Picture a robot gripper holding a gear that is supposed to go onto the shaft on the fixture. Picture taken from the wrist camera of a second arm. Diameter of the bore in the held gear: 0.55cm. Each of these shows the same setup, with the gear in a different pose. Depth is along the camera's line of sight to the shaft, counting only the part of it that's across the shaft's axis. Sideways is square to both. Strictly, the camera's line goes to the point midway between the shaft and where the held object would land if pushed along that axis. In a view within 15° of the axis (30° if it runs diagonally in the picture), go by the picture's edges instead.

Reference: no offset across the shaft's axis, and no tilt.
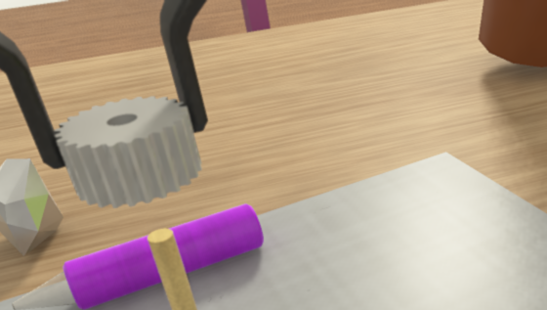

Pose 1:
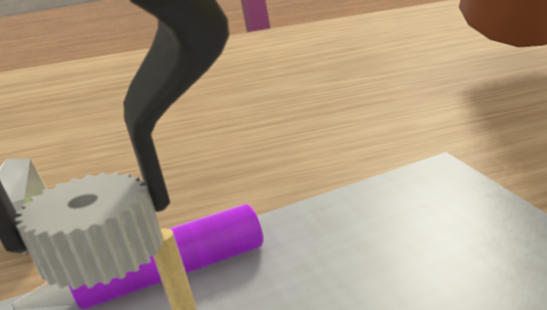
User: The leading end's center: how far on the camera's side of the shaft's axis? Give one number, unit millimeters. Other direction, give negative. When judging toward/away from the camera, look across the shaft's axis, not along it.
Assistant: 0

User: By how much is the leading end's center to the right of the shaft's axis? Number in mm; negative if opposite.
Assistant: -11

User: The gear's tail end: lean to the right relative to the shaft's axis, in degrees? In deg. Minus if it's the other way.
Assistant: 0
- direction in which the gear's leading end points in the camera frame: [0.07, 0.83, 0.55]

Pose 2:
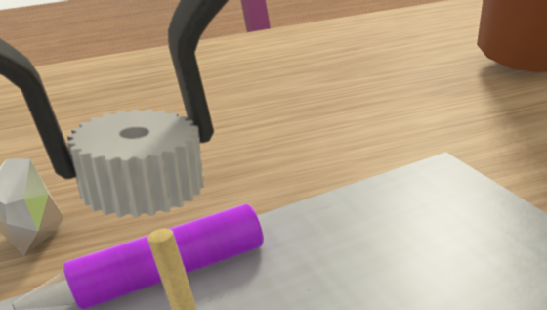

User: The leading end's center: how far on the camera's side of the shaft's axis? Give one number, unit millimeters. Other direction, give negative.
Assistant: -3

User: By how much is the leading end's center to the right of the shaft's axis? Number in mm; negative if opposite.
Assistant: 0

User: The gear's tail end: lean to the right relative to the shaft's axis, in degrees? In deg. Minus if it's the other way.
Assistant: 7
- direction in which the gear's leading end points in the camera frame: [-0.07, 0.83, 0.55]

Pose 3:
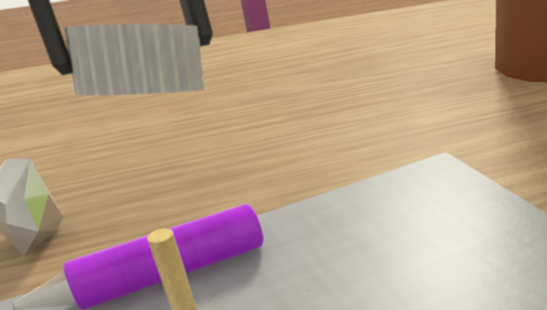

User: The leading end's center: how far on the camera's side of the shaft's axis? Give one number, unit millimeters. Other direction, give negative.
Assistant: -8

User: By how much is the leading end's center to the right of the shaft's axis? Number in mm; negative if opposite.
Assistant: 5

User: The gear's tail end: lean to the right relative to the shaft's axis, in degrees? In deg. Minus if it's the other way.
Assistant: 9
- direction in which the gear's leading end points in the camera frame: [0.03, 0.96, 0.27]
